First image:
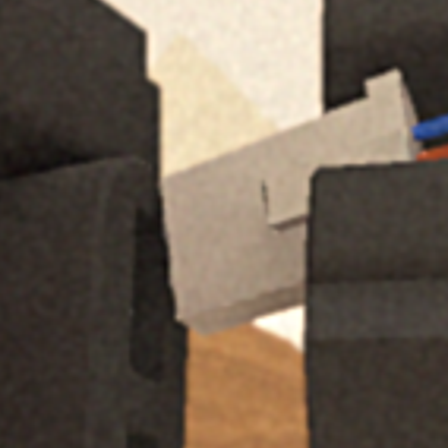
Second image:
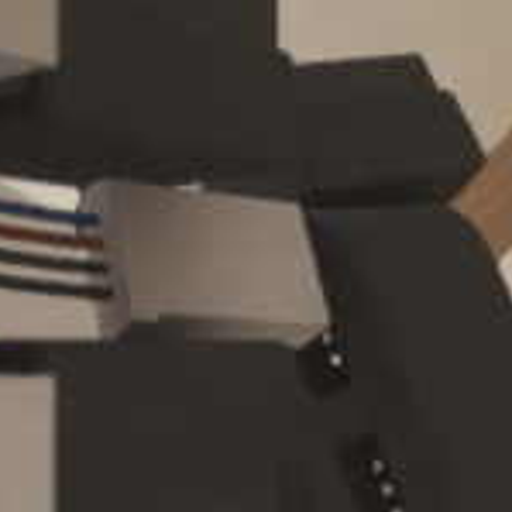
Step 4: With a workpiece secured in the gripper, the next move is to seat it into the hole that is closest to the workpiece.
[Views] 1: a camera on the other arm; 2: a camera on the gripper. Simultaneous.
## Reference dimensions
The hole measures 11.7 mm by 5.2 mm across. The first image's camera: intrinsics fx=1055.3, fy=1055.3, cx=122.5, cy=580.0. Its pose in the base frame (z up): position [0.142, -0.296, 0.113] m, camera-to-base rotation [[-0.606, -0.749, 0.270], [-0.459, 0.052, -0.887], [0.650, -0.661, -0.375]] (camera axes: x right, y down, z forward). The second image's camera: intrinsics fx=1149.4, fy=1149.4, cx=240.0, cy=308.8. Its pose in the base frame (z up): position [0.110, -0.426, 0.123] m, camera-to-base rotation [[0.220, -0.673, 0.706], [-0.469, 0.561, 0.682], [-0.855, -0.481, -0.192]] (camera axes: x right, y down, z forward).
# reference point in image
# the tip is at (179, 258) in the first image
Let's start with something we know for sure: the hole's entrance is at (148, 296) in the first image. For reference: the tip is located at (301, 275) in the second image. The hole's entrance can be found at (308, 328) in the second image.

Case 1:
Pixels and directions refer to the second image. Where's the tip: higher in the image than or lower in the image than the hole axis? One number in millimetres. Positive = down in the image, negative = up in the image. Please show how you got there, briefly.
Tip at (301, 275), hole at (308, 328)
Gap along the axis ≈ 1.1 mm
Pushed straight in, it lands at (311, 275)
Its miss has a component of 52.9 px up in the image
Scale that way ≈ 12.36 px/mm
Offset = 52.9 / 12.36 = 4.3 mm
Final answer: -4.3
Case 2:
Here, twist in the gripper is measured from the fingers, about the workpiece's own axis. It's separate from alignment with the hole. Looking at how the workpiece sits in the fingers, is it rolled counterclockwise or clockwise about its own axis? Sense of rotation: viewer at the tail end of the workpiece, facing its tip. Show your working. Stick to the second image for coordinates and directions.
Across its tip, its midline runs from (286, 217) to (317, 337)
Square in the fingers, that would run from (303, 207) to (299, 344)
So it's rolled about 26° counterclockwise
Final answer: counterclockwise
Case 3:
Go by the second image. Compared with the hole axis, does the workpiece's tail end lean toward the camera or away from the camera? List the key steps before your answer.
Tip at (301, 275)
10 mm back along its center line: (193, 265)
If it were straight, that would be at (200, 285)
The difference has a component of 6.1 px away from the camera
At about 7.81 px/mm, that's 6.1 / 7.81 = 0.8 mm
Its tail end leans asin(0.8 / 10) = 5° that way, so its tip points toward the camera
Final answer: away
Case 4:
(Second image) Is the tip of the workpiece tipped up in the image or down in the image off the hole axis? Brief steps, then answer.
Tip at (301, 275)
10 mm back along its center line: (193, 265)
If it were straight, that would be at (200, 285)
The difference has a component of 20.4 px up in the image
At about 13.34 px/mm, that's 20.4 / 13.34 = 1.5 mm
Its tail end leans asin(1.5 / 10) = 9° that way, so its tip points down in the image
Final answer: down
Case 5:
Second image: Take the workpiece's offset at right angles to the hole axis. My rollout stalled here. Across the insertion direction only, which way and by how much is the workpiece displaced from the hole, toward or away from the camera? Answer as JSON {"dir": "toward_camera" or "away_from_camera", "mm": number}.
{"dir": "toward_camera", "mm": 1.0}
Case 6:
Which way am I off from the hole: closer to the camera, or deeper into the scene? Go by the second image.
Closer to the camera.
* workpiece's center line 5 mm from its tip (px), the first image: (243, 237)
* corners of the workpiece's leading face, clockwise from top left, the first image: (156, 176), (183, 200), (201, 339), (175, 321)
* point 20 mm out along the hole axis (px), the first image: (438, 257)
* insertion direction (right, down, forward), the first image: [-0.89, 0.00, 0.46]
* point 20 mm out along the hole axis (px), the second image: (96, 355)
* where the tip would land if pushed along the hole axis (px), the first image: (166, 260)
